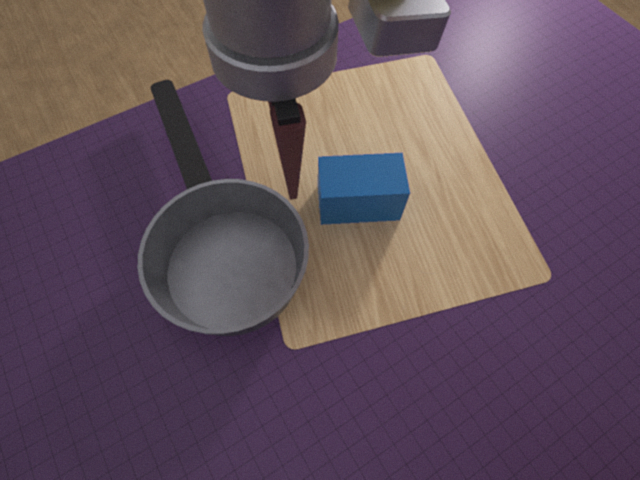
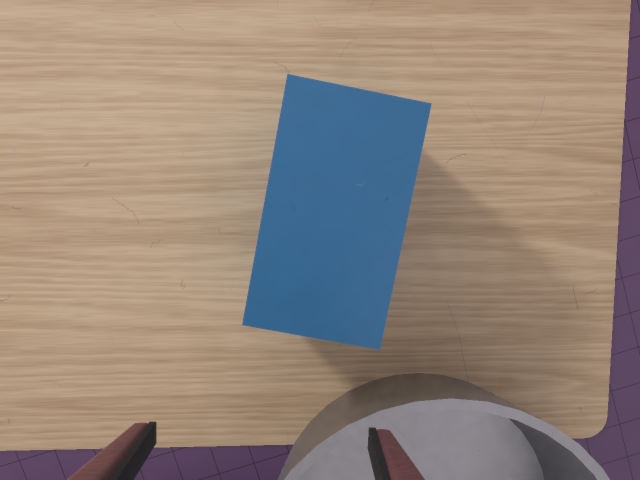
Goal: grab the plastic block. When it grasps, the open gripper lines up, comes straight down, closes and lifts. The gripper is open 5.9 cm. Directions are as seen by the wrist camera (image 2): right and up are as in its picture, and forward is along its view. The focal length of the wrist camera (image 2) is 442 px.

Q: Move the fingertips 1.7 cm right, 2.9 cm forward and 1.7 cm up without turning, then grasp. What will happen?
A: The fingers miss it, and close on air.

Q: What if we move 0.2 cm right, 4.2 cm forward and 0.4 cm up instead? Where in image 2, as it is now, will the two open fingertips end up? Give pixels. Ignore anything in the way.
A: [204, 371] and [361, 376]

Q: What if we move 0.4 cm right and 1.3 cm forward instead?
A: [184, 413] and [374, 418]
